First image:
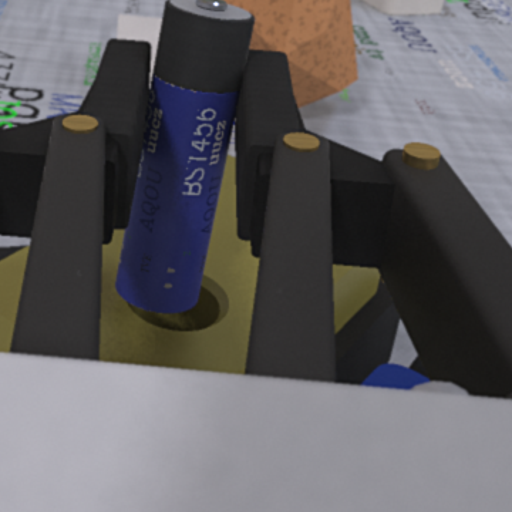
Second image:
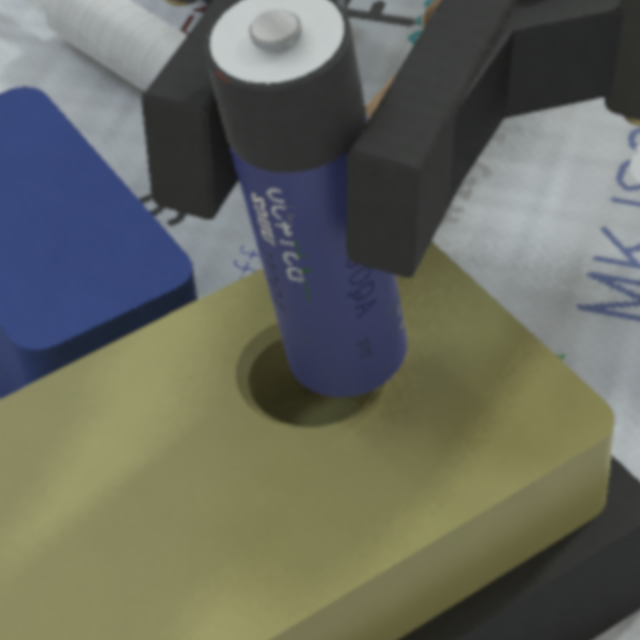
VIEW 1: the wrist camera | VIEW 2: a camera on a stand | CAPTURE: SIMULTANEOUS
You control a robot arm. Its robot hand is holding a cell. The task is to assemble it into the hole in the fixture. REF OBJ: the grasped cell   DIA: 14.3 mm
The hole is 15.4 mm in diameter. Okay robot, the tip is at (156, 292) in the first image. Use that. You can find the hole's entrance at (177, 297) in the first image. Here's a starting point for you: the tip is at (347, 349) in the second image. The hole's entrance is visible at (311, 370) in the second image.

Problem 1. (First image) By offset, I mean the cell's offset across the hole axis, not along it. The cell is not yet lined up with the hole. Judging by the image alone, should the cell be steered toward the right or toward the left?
Toward the right
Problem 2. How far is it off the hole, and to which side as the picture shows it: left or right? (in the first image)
3.7 mm to the left
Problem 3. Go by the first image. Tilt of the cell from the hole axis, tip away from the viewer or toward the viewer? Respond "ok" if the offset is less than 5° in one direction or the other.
Toward
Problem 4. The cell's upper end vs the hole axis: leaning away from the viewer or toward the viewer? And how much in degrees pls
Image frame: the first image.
7° away
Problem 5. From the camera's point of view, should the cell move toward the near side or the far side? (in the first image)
Toward the far side.
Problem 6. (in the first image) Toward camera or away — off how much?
2.7 mm toward the camera.
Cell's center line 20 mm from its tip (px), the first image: (176, 184)
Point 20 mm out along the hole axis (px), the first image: (191, 197)
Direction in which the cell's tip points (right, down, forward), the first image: [-0.17, 0.95, 0.26]
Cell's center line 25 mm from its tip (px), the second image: (316, 209)
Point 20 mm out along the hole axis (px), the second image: (301, 248)
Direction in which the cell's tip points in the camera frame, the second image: [0.13, 0.60, 0.79]
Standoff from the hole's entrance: 2.3 mm
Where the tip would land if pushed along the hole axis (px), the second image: (348, 362)
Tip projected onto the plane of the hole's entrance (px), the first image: (154, 303)
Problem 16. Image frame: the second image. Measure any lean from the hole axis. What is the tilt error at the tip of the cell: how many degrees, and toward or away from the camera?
5° away from the camera
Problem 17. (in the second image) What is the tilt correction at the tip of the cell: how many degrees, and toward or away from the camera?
5° toward the camera
